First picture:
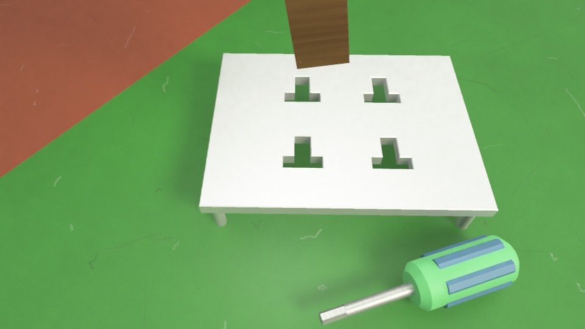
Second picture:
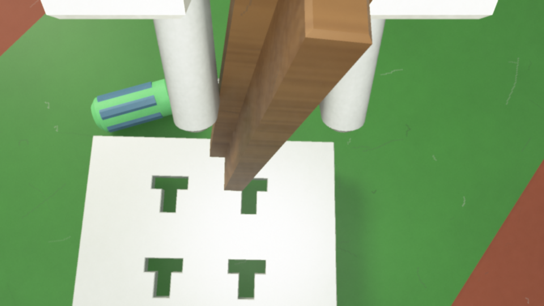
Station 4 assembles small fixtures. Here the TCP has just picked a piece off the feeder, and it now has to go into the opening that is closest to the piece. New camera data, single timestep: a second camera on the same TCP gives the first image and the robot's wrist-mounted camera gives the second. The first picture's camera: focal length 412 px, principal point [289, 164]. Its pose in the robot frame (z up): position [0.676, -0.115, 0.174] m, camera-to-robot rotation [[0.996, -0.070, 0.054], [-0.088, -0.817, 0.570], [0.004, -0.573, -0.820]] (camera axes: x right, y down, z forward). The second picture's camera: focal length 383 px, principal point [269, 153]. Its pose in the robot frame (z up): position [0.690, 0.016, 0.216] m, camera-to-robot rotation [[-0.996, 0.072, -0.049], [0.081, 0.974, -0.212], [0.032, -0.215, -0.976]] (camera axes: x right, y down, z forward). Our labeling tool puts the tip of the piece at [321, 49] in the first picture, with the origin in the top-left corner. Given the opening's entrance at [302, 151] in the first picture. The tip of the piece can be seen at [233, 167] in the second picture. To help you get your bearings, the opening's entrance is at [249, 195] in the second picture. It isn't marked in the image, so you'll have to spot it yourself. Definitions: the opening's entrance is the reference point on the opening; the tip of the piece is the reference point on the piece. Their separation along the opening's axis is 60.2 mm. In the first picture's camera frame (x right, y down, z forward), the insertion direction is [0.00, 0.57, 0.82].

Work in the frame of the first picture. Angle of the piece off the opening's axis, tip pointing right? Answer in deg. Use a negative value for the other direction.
+9
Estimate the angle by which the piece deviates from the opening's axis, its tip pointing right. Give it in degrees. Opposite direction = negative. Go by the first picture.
+9
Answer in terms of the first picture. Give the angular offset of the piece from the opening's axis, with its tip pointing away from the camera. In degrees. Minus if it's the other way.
+2
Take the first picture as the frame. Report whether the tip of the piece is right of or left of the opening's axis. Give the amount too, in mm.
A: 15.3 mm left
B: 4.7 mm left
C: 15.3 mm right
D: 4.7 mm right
D
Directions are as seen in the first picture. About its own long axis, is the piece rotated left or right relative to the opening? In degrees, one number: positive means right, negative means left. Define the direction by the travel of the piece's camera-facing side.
+1
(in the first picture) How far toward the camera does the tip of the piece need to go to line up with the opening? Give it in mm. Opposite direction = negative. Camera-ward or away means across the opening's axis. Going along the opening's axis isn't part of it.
-3.2
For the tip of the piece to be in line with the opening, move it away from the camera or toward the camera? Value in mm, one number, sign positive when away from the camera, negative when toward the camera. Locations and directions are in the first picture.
+3.2
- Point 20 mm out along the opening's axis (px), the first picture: [304, 122]
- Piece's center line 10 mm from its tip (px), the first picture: [319, 24]
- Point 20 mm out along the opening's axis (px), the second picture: [248, 191]
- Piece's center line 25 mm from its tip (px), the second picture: [241, 150]
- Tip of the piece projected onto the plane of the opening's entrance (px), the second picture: [240, 188]
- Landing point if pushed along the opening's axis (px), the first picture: [312, 157]
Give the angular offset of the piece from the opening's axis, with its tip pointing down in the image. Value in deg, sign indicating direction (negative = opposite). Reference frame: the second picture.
+1
